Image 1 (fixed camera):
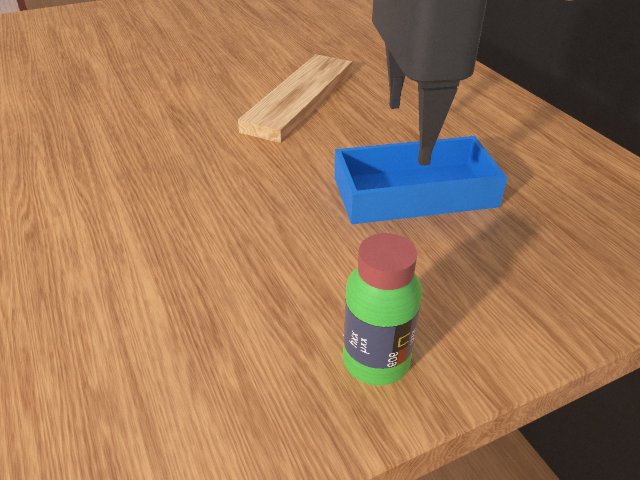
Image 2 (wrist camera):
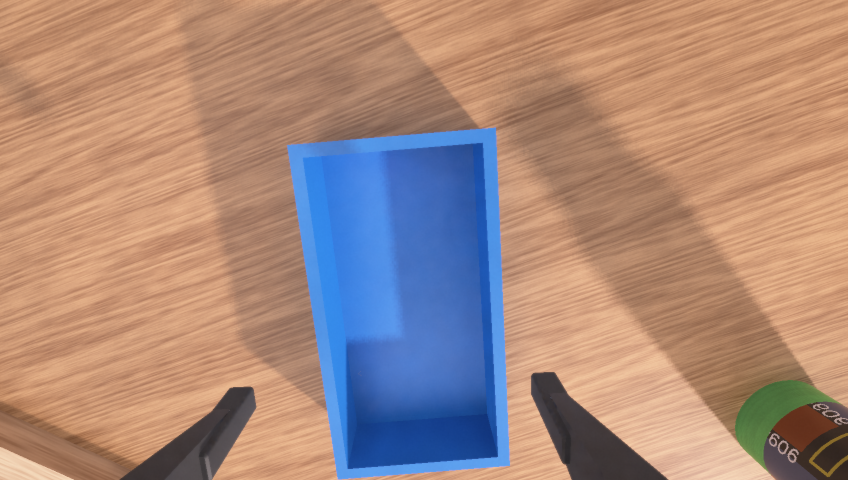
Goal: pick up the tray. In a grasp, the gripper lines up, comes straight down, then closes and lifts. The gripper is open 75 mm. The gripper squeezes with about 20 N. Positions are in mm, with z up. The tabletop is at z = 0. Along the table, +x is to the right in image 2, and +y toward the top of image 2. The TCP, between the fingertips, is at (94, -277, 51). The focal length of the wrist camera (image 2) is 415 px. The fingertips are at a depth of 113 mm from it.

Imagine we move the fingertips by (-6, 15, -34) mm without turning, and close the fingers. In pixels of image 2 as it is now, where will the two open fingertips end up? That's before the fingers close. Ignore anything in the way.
(273, 299) and (490, 289)

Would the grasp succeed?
No

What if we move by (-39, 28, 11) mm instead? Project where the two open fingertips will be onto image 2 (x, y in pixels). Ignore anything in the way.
(54, 317) and (380, 301)

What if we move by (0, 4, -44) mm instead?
(300, 317) and (500, 307)

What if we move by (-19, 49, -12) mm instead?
(186, 214) and (459, 201)

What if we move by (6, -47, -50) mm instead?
(326, 425) and (506, 416)

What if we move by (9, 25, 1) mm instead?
(281, 313) and (572, 299)

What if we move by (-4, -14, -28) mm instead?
(280, 385) and (496, 375)

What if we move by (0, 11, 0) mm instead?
(252, 360) and (532, 346)
